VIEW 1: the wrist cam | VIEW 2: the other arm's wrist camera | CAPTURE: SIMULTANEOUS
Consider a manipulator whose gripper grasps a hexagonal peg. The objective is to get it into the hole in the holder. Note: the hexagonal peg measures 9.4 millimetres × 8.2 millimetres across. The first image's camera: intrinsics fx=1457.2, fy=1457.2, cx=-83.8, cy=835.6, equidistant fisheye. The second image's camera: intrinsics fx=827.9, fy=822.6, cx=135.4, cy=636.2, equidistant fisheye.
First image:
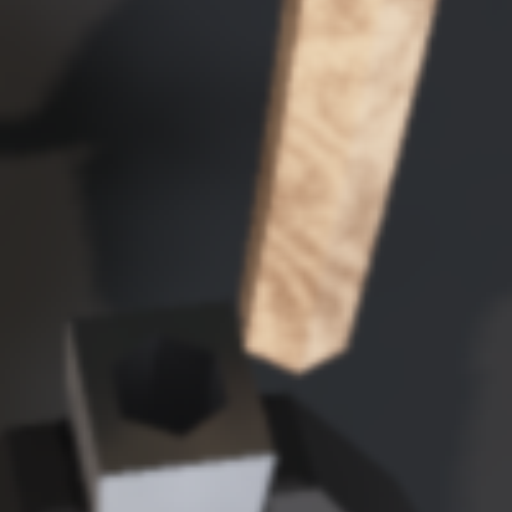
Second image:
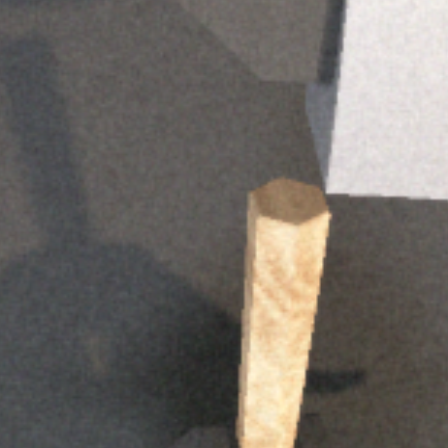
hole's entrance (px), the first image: (169, 384)
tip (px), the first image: (291, 327)
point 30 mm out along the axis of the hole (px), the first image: (192, 156)
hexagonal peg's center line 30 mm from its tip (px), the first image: (344, 69)
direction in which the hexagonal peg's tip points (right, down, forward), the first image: [0.09, 0.27, 0.96]
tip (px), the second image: (289, 200)
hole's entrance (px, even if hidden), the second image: (384, 149)
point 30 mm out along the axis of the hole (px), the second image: (350, 328)
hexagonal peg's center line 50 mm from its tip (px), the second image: (264, 438)
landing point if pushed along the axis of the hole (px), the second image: (293, 148)
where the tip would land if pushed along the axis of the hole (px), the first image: (280, 375)
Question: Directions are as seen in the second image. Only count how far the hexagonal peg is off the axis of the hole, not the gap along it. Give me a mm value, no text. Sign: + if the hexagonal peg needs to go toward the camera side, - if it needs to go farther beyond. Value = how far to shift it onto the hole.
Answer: -2.5
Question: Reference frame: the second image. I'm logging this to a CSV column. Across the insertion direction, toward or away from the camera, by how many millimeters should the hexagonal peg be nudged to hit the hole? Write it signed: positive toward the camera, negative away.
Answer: -2.5
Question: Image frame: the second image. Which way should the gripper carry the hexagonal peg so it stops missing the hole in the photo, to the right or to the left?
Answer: It should carry it to the right.
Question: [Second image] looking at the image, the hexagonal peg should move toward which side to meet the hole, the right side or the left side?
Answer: the right side
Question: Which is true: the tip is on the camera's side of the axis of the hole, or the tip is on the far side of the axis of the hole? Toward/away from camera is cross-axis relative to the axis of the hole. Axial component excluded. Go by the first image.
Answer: far side
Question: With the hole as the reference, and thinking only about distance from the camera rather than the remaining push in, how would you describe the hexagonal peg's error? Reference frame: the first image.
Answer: Further from the camera than the target
